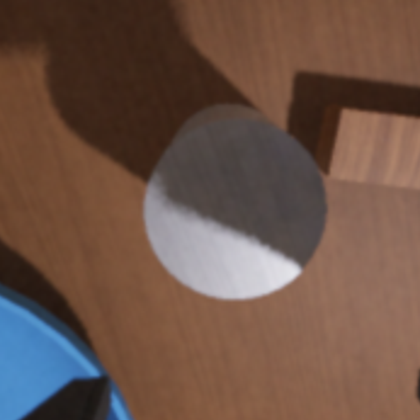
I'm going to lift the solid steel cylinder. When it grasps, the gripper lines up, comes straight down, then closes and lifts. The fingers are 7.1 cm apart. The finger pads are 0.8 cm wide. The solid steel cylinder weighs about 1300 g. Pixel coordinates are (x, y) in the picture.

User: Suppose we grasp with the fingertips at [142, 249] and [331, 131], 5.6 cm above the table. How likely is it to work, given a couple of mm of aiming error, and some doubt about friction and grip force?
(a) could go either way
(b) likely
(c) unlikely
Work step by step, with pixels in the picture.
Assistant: Way in: clear.
The fingers overlap it by 2.7 cm from their tips.
Width at the pads: 4.9 cm
Once gripped, the pads press on it head-on.
Weight: about 1300 g
Center of mass: [231, 186], 0.1 cm horizontally from the middle of where it's gripped
The pads can hold that.
Answer: b
